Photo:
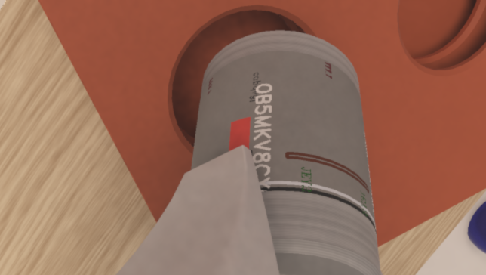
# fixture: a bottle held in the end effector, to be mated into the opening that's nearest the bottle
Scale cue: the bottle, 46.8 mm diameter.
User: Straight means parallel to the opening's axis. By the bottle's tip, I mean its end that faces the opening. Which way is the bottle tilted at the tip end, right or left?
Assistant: Right
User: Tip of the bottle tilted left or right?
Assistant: Right
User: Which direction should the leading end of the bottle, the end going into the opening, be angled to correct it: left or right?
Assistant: left
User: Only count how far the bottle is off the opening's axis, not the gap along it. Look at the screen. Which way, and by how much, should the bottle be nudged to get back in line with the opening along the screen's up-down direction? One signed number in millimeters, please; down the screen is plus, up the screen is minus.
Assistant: +7 mm
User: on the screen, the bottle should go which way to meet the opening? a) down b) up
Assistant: a
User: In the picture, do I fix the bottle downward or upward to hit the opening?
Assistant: Fix it downward in the picture.
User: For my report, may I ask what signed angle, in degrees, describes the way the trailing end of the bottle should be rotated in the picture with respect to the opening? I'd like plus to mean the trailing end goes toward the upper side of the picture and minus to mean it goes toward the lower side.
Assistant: +24.3°
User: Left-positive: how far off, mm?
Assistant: -3 mm
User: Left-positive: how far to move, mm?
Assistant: 3 mm
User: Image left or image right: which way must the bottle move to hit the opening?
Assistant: Image left
